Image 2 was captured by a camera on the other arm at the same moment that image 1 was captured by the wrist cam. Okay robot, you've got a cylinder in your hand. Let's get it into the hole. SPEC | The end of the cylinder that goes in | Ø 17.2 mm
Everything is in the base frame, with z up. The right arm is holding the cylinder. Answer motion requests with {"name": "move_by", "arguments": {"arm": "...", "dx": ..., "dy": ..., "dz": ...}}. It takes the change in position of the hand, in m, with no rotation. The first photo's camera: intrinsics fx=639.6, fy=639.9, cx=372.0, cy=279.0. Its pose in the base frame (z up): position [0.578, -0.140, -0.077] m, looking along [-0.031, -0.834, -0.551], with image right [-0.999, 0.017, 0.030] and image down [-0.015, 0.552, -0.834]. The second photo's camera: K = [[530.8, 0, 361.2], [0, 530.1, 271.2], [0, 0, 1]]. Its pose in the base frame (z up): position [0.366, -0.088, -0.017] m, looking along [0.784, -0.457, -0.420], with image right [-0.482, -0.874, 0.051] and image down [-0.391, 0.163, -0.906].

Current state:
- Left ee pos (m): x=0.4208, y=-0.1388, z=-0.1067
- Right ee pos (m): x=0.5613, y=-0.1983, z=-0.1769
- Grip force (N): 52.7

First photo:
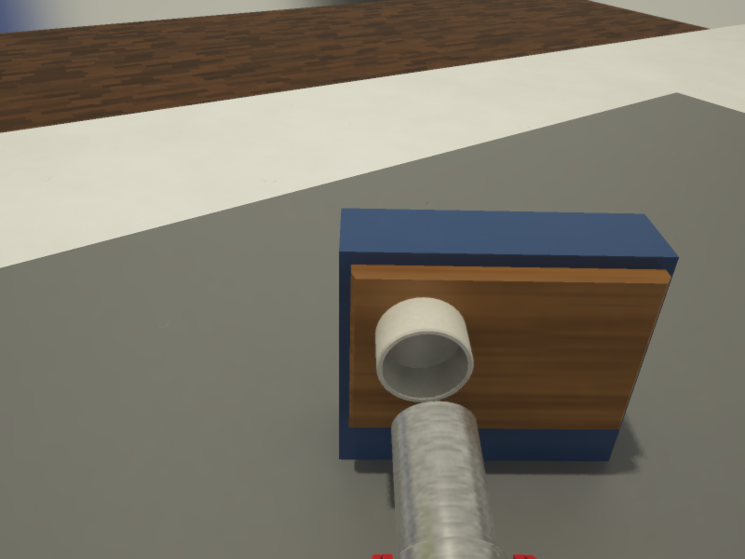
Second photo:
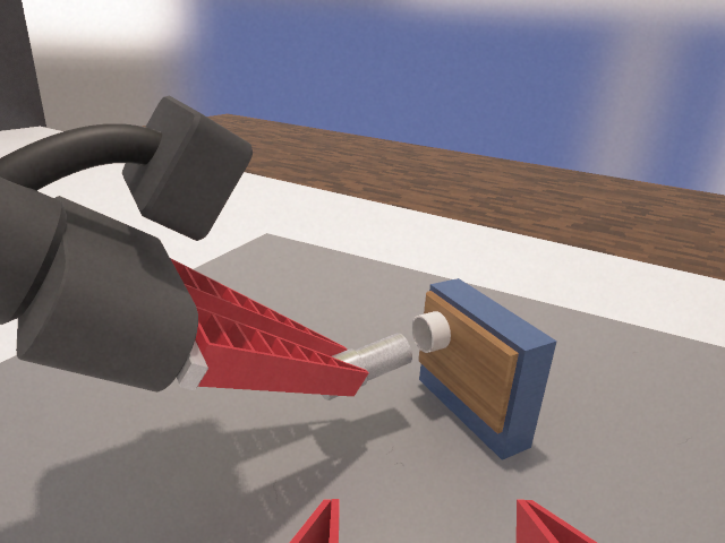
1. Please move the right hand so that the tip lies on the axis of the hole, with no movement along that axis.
{"name": "move_by", "arguments": {"arm": "right", "dx": 0.0011, "dy": 0.0000, "dz": 0.0050}}
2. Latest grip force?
52.7 N
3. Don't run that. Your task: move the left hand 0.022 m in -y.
{"name": "move_by", "arguments": {"arm": "left", "dx": 0.0000, "dy": -0.0220, "dz": 0.0000}}
